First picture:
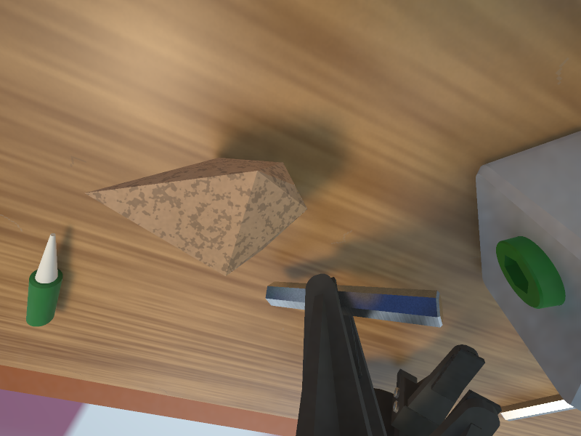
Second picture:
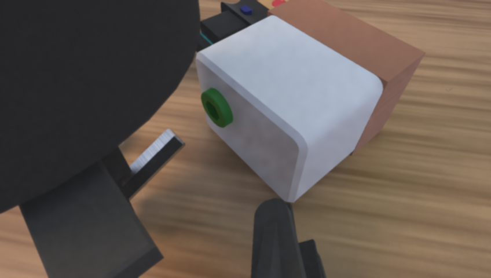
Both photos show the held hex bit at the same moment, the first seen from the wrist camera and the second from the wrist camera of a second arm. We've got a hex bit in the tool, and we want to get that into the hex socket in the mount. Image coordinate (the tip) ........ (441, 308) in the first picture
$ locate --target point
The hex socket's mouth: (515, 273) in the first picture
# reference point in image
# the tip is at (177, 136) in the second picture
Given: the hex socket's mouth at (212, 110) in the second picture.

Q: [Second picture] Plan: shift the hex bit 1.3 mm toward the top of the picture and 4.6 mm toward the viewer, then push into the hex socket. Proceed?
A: Not yet. That move goes the wrong way. Tilt the hex bit's tail end 13° toward the top of the picture and 15° toward the viewer, pivoting on its tip. Roll it 5° clockwise, as seen from its tail end. Move the hex bit 1.3 mm toward the top of the picture and 4.6 mm away from the viewer. Then push it straight in.
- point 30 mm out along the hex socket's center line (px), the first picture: (389, 301)
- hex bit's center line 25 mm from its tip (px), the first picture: (351, 300)
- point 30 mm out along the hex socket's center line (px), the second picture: (146, 151)
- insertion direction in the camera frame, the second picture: [0.76, -0.53, 0.37]
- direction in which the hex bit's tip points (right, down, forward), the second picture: [0.70, -0.71, 0.08]
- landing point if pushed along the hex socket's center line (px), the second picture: (217, 111)
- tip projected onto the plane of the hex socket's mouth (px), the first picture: (522, 292)
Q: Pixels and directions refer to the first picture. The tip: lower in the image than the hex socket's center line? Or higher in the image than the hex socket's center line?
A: lower
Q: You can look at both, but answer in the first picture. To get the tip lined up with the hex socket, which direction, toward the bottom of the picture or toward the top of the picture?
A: up
